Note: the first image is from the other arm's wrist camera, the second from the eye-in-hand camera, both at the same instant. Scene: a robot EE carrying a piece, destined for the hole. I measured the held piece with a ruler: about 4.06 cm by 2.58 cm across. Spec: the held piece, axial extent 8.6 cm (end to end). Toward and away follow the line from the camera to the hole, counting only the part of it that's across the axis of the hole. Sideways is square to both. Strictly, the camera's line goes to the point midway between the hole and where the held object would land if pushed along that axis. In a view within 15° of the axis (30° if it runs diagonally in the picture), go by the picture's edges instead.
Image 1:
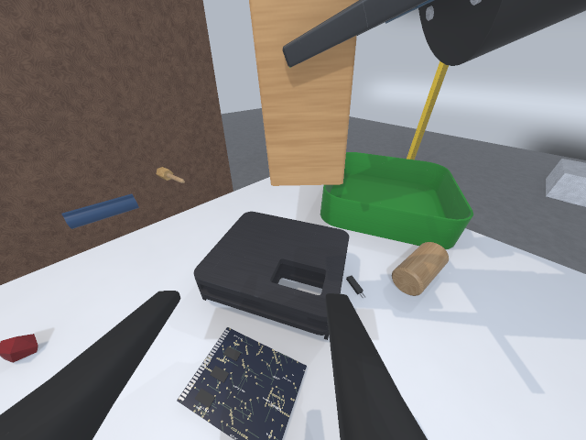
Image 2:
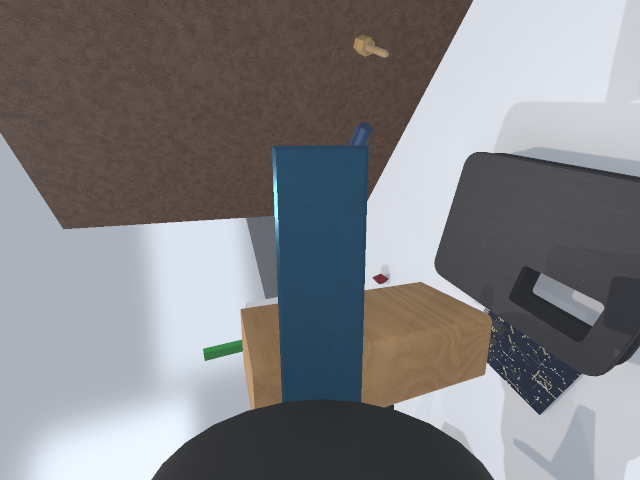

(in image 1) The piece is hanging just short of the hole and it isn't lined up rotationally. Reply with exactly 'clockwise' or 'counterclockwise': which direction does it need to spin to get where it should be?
clockwise
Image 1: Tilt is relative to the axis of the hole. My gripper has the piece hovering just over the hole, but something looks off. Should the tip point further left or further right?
Further left.
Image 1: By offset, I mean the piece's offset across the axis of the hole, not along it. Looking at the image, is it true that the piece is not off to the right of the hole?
No
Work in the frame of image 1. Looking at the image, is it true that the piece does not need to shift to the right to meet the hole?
Yes
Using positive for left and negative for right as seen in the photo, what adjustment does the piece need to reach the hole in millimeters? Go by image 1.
+1.0 mm
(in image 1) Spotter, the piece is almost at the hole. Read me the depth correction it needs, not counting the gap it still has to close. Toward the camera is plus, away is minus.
+7.1 mm
